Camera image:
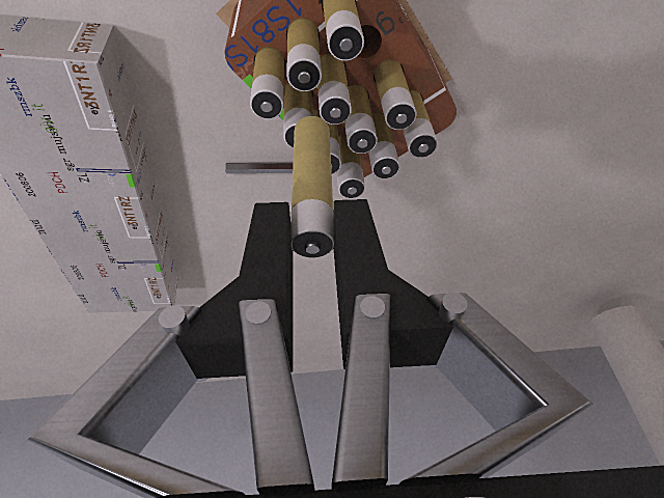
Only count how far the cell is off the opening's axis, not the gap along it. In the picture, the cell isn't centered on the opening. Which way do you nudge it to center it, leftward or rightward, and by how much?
Rightward, 21 mm
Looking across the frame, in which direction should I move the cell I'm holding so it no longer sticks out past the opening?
To the right.
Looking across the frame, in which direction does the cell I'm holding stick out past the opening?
To the left.
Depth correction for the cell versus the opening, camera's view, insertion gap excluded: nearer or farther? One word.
nearer
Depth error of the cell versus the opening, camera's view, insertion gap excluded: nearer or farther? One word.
farther
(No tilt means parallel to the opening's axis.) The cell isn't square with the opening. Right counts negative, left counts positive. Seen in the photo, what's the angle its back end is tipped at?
2°
